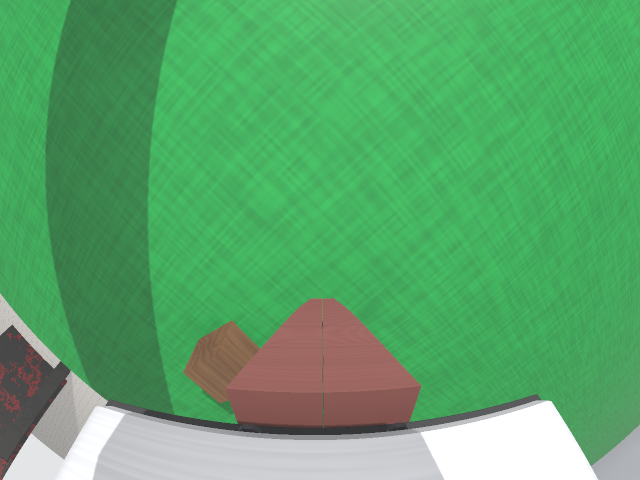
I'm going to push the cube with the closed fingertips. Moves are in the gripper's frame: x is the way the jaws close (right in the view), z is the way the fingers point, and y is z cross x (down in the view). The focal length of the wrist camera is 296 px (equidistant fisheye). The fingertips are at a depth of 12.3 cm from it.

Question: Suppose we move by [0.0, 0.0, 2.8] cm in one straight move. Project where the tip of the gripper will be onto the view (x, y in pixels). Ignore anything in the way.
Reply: [321, 280]

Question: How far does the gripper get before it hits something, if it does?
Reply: About 1.3 cm
